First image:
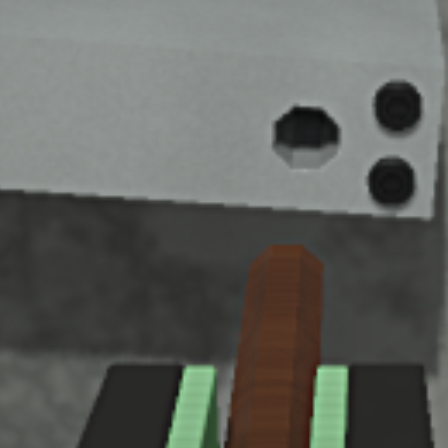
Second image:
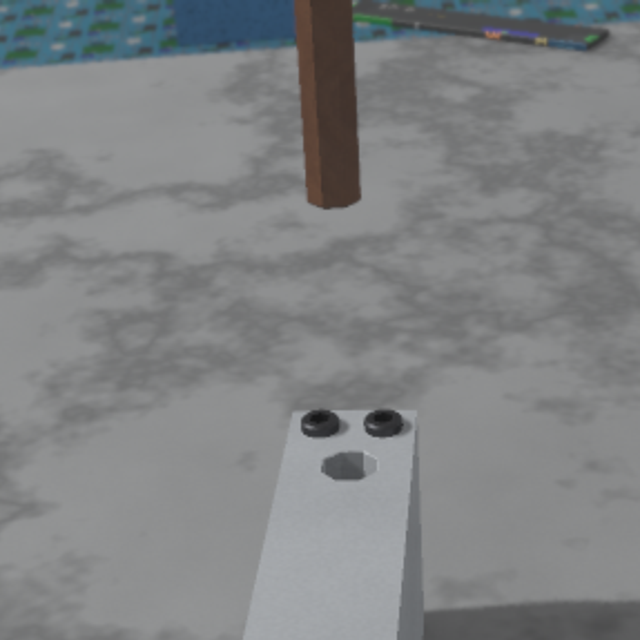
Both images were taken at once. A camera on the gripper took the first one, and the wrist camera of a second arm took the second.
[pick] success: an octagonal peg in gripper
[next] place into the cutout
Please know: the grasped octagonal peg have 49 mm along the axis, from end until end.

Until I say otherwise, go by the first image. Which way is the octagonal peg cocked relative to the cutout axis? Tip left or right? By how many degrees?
left, 1 degree
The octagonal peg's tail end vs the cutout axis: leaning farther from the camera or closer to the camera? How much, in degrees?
0 degrees
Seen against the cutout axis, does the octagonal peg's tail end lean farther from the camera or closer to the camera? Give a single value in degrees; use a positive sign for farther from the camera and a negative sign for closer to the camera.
0
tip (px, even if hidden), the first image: (287, 275)
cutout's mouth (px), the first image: (306, 139)
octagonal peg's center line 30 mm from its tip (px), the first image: (274, 422)
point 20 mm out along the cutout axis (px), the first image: (298, 195)
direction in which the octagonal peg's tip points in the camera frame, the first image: [-0.06, -0.32, 0.94]
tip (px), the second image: (334, 200)
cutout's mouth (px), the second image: (349, 465)
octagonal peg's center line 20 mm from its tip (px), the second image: (326, 52)
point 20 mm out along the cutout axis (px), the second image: (342, 347)
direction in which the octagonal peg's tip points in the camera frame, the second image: [0.05, 0.84, 0.55]
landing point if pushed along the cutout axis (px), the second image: (351, 465)
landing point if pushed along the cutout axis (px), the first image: (306, 140)
